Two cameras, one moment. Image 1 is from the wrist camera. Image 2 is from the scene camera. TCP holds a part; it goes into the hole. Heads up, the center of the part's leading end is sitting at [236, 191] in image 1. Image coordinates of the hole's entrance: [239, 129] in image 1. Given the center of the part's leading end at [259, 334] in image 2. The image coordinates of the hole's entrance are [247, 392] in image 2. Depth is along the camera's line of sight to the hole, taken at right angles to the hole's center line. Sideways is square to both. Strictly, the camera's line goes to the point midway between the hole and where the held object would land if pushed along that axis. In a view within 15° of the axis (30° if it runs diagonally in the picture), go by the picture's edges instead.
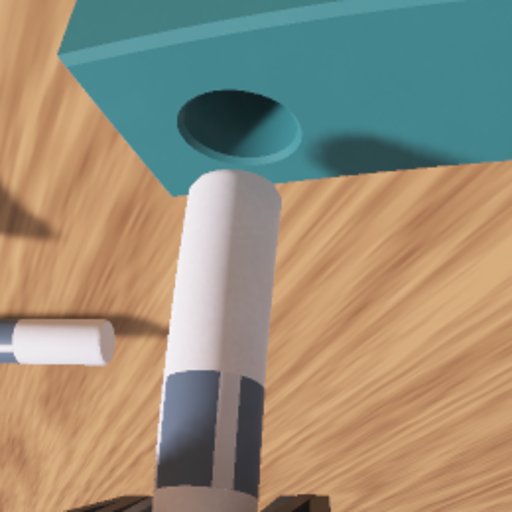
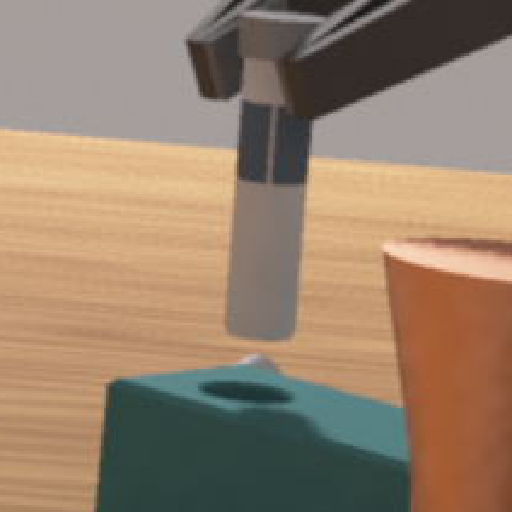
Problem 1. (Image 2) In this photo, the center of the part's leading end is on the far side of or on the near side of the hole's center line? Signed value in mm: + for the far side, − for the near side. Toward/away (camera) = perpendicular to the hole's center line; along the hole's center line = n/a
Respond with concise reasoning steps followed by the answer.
Image 2: tip at [259, 334], hole at [247, 392]
Image 1: tip at [236, 191], hole at [239, 129]
Let g be the gap along the axis, d the offset away from image 2's camera, and s the offset to the right in image 2
s ≈ 1.0 mm
In image 2 it looks 9.5 mm out along the axis: 0.98 g + 0.2 d = 9.5
In image 1 it looks 1.1 mm across the axis (right is positive): -0.93 d + 0.36 s = 1.1
Solving: g = 9.9 mm, d = -0.8 mm
Answer: -0.8
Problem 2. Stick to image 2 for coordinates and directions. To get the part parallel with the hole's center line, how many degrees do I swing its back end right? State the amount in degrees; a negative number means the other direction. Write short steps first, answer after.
Tip at [259, 334]
50 mm back along its center line: [283, 29]
If it were straight, that would be at [289, 29]
The difference has a component of 6.6 px left
At about 6.16 px/mm, that's 6.6 / 6.16 = 1.1 mm
Its back end leans asin(1.1 / 50) = 1° that way, so its tip points right
Answer: 1
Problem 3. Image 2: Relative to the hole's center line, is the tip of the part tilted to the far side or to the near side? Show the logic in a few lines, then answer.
If it were straight, the part would be seen about 80° from end-on
It's seen about 78° from end-on
Its back end leans 80 - 78 = 2° to the near side, so its tip points to the far side
Answer: far side
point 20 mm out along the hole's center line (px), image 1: [215, 264]
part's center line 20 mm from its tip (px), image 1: [218, 341]
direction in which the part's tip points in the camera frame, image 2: [-0.08, 0.99, 0.07]
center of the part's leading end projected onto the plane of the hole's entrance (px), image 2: [253, 393]
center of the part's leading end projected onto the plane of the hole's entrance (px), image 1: [247, 128]
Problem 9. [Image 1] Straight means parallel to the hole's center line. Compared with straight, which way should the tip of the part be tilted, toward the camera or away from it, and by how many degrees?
Away from the camera, 2°
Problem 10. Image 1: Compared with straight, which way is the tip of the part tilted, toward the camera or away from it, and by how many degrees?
Toward the camera, 2°
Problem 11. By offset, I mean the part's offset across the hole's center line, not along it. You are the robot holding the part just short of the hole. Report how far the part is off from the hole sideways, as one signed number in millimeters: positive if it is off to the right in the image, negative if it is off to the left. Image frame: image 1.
+1.1 mm
